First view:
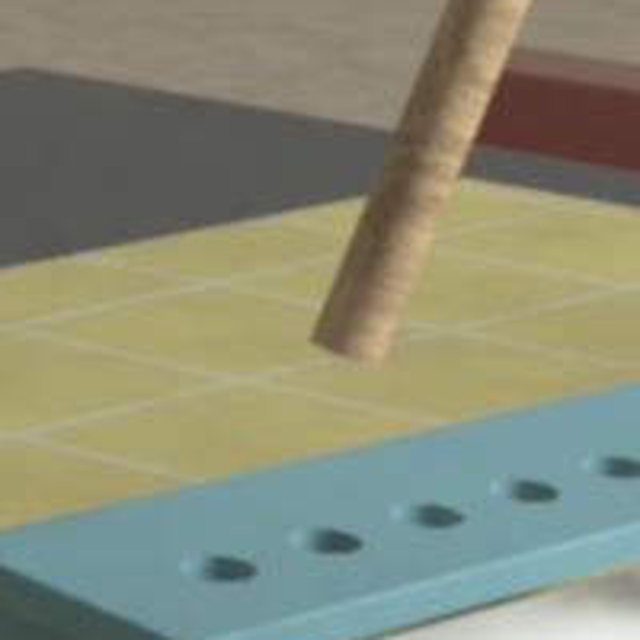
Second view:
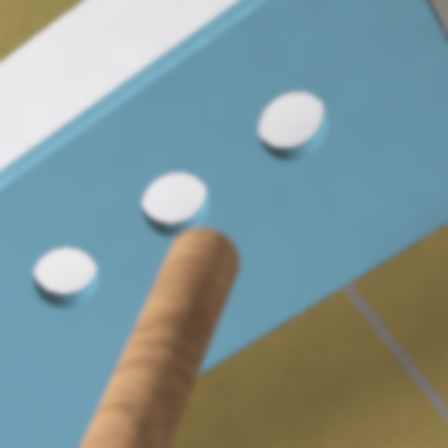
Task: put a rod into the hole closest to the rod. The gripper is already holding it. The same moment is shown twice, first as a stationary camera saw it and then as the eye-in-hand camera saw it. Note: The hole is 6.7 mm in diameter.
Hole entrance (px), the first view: (326, 541)
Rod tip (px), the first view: (343, 354)
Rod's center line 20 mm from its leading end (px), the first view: (430, 142)
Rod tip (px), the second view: (204, 259)
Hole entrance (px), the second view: (175, 205)
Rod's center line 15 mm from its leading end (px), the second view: (164, 355)
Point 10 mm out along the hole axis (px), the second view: (184, 250)
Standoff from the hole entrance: 19 mm
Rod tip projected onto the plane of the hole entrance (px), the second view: (186, 175)
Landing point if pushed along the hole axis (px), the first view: (323, 553)
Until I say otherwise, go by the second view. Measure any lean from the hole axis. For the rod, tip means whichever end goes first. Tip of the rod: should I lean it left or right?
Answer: Left.
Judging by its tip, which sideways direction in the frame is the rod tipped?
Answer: Right
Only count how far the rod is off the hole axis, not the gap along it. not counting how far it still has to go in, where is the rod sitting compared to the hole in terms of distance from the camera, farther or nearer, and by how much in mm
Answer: nearer, 3 mm
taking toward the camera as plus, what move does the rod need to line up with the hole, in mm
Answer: -3 mm
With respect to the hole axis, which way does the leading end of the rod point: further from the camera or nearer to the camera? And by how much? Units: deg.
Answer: 1° nearer
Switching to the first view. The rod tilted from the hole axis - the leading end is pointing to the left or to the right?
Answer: Left
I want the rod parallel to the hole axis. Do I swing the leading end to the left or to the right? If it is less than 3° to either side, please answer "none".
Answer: Right
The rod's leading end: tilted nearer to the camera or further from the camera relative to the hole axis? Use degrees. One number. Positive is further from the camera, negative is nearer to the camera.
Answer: -10
